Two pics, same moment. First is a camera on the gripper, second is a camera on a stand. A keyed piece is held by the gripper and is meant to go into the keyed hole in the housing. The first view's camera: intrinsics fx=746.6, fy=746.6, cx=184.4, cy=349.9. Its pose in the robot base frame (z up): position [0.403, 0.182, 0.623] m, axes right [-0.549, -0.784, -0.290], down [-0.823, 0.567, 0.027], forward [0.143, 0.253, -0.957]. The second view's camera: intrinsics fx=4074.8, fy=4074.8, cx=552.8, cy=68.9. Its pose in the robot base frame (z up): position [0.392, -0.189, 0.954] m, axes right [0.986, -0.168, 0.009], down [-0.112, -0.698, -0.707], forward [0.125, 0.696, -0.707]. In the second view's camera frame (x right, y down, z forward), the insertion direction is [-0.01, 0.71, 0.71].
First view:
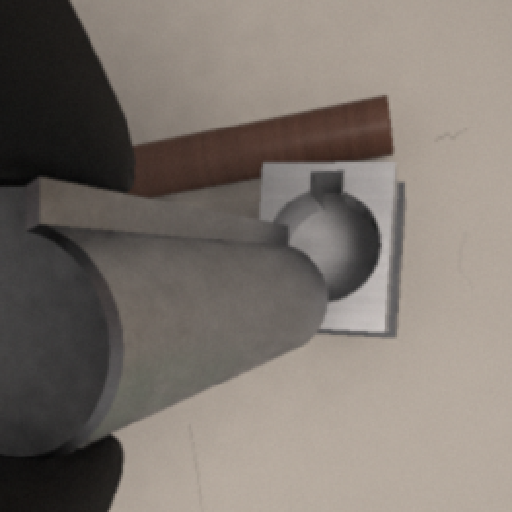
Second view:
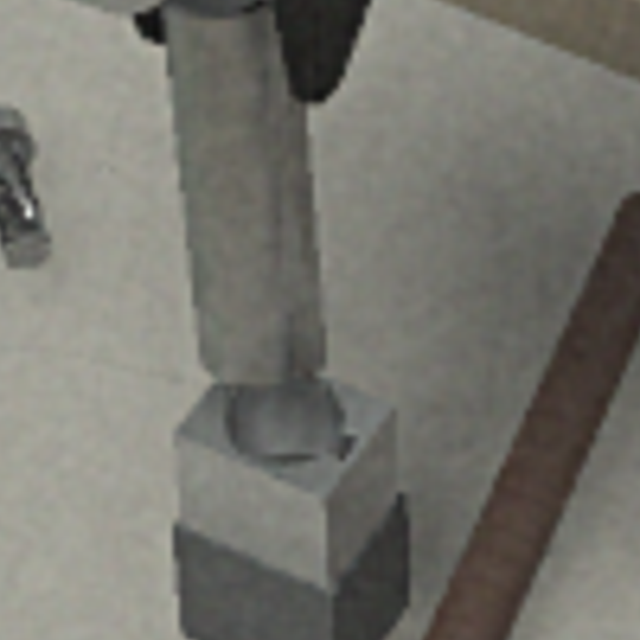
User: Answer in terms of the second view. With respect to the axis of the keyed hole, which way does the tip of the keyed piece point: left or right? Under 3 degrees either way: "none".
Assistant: none
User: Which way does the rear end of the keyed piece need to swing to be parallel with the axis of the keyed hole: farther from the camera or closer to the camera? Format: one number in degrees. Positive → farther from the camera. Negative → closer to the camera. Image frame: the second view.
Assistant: -7
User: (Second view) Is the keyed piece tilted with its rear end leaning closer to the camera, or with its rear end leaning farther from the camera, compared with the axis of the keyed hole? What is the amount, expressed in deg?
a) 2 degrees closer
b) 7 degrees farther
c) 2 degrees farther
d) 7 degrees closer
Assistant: b
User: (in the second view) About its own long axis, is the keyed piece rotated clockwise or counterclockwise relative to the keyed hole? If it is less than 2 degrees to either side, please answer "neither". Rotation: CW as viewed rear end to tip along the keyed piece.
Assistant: neither
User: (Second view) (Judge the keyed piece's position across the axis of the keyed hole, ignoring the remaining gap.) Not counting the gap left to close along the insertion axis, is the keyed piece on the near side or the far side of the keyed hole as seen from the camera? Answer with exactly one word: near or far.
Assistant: far
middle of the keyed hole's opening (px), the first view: (322, 245)
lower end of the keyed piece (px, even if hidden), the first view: (274, 299)
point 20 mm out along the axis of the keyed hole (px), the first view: (304, 228)
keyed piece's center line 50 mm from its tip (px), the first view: (124, 324)
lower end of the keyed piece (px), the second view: (255, 352)
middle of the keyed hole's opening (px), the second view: (284, 418)
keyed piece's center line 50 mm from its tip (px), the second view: (229, 79)
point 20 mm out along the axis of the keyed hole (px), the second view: (279, 325)
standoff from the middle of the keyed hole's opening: 3.4 mm
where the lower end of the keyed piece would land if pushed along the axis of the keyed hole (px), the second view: (256, 368)
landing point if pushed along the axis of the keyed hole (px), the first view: (278, 299)
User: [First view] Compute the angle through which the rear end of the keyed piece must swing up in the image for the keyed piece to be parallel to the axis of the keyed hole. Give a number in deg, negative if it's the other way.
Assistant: 5
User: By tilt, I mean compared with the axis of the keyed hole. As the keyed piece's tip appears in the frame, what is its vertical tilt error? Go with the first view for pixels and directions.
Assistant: Tip tilted up
